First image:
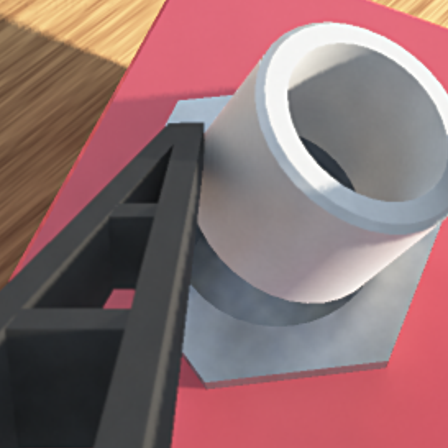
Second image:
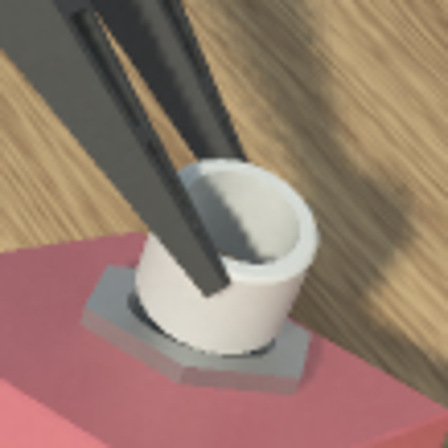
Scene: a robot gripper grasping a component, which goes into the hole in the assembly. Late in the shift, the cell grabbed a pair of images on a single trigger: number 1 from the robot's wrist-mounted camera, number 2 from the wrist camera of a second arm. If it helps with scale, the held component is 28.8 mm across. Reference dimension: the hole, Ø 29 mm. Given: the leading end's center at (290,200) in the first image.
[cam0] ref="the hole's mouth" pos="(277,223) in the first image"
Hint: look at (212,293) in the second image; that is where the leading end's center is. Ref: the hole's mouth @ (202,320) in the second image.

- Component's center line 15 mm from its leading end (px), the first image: (345,144)
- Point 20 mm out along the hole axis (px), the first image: (279,161)
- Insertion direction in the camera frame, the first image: [-0.01, 0.42, 0.91]
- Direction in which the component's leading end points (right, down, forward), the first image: [-0.43, 0.48, 0.76]
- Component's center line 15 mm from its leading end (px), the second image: (233,239)
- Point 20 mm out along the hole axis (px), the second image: (231,222)
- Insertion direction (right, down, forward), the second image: [-0.33, 0.81, 0.49]
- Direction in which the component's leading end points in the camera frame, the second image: [-0.34, 0.49, 0.81]
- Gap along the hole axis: 6 mm
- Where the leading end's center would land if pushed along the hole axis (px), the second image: (203,324)
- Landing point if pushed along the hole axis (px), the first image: (289,219)

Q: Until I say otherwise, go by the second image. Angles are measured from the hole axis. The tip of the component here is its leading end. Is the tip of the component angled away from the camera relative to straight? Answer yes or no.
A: yes

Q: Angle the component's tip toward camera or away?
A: toward

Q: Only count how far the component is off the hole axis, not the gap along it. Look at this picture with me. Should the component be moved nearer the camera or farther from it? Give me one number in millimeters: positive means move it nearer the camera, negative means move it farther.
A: -2 mm
